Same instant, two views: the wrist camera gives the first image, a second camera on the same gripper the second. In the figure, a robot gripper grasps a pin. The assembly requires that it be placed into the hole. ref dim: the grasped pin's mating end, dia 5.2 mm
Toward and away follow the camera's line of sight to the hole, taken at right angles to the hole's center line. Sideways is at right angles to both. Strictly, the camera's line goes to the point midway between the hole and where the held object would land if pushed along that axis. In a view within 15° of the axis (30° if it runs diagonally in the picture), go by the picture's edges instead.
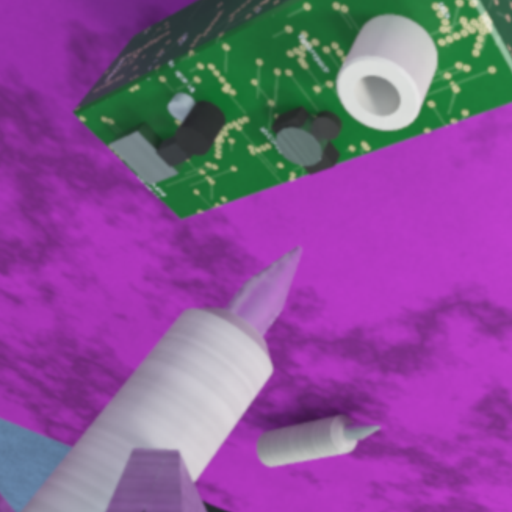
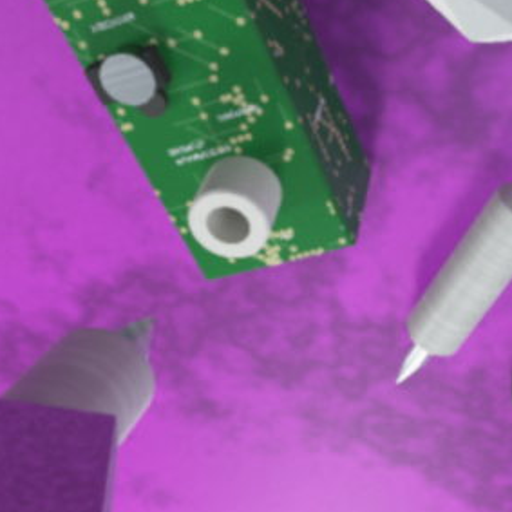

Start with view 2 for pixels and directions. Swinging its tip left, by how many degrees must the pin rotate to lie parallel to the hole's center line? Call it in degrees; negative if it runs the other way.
8
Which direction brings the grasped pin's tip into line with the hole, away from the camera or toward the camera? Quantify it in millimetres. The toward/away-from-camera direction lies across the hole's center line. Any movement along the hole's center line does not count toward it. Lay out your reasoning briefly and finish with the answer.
View 2: tip at [151, 318], hole at [228, 225]
View 1: tip at [299, 248], hole at [377, 96]
Let g be the gap along the axis, d the offset away from view 2's camera, and s the offset to the right in view 2
s ≈ -4.0 mm
In view 2 it looks 13.9 mm out along the axis: 0.59 g + 0.81 d + 0.02 s = 13.9
In view 1 it looks 19.8 mm out along the axis: 0.65 g - 0.12 d - 0.75 s = 19.8
Solving: g = 25.6 mm, d = -1.4 mm
Final answer: 1.4 mm away
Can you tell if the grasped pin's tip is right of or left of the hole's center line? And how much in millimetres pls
4.0 mm left
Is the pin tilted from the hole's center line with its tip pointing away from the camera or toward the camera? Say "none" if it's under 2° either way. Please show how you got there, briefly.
Tip at [151, 318]
20 mm back along its center line: [80, 400]
If it were straight, that would be at [93, 439]
The difference has a component of 27.3 px toward the camera
At about 6.57 px/mm, that's 27.3 / 6.57 = 4.2 mm
Its tail end leans asin(4.2 / 20) = 12° that way, so its tip points away from the camera
Final answer: Away
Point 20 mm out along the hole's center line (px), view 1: [330, 197]
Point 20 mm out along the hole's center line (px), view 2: [191, 311]
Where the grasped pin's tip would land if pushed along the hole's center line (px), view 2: [205, 206]
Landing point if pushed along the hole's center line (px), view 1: [362, 115]
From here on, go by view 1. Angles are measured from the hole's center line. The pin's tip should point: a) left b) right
a
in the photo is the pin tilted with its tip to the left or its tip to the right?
right
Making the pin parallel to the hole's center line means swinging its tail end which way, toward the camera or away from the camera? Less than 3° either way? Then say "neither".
Toward
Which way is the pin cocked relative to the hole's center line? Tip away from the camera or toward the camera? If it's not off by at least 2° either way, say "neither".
Toward
